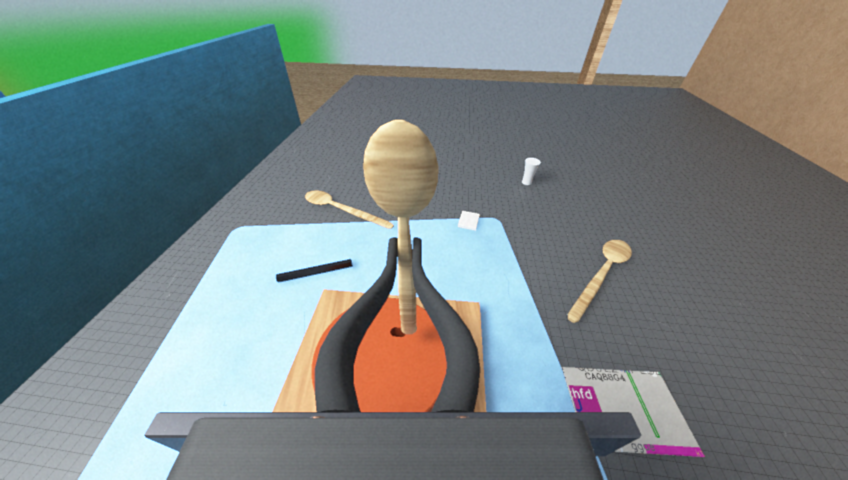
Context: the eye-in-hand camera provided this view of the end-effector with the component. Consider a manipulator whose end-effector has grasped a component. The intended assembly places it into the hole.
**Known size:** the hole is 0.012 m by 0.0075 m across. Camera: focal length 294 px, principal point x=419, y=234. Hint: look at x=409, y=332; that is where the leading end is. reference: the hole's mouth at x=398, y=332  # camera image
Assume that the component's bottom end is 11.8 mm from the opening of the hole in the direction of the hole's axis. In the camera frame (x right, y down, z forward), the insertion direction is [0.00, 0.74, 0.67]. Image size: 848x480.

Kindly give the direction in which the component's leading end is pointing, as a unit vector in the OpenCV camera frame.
[0.00, 0.71, 0.70]
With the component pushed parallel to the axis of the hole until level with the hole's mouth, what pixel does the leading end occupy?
x=409, y=340
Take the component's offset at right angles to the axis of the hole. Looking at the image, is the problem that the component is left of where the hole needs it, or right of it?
It's right of it.
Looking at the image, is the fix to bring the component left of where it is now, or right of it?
The fix is to bring it left.
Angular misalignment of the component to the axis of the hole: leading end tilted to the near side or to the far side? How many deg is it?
Far side, 2.4°
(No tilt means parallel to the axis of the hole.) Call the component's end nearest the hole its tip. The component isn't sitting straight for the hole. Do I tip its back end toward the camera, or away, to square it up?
Away
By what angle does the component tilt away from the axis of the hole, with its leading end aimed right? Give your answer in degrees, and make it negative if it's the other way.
+0.4
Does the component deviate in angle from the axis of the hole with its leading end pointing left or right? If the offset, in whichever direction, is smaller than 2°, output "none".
none
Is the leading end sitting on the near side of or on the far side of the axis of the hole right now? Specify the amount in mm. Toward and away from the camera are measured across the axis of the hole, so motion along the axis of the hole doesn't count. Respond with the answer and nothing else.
Near side, 7.4 mm
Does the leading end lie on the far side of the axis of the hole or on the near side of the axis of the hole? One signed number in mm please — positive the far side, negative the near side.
-7.4
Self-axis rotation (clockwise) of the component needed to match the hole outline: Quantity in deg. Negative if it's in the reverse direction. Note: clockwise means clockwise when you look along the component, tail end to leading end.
+5.7
